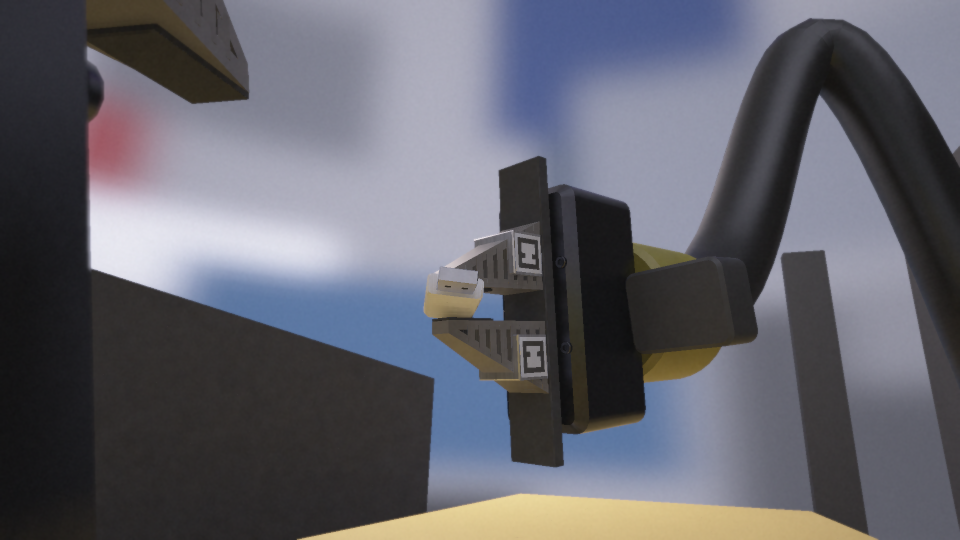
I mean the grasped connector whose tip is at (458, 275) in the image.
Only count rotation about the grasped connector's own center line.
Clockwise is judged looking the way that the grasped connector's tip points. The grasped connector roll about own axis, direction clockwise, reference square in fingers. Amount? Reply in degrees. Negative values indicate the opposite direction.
-9
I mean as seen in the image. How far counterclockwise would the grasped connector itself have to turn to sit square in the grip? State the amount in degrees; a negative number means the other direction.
9
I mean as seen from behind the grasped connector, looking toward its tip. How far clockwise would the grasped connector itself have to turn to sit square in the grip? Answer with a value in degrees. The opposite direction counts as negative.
9
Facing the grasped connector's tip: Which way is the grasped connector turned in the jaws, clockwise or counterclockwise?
Clockwise
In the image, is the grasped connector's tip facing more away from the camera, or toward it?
Toward
